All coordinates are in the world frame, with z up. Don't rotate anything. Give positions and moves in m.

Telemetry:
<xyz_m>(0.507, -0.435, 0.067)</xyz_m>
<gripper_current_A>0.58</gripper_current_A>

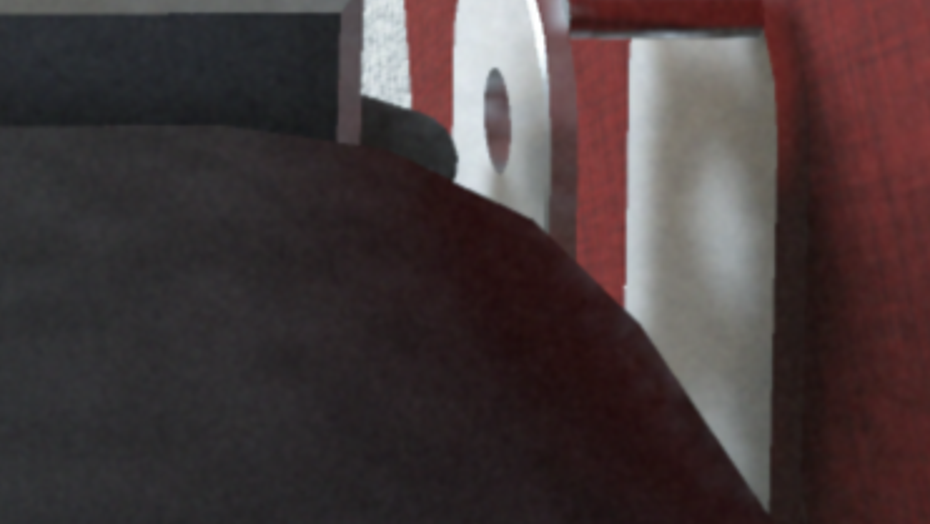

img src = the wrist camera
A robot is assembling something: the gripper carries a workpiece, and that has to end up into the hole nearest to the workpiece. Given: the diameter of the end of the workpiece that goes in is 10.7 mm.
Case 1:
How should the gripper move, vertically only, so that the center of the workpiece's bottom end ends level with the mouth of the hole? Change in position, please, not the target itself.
(0.000, 0.000, -0.004)
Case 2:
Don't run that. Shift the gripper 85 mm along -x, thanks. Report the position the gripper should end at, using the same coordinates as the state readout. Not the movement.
(0.422, -0.435, 0.067)
